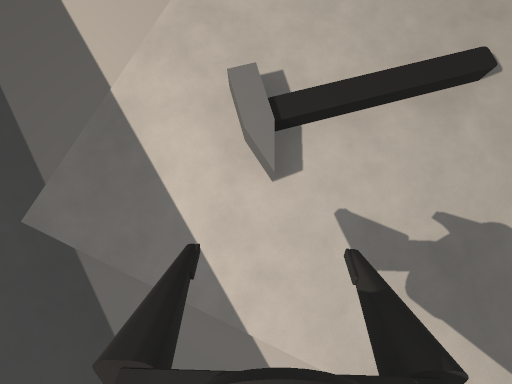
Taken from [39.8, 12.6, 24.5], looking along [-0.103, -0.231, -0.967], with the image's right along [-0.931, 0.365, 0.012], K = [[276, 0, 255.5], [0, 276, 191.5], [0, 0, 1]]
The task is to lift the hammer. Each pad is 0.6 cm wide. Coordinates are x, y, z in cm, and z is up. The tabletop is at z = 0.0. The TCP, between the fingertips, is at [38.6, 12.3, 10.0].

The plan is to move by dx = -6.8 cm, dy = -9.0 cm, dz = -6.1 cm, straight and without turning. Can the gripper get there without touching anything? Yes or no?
Yes
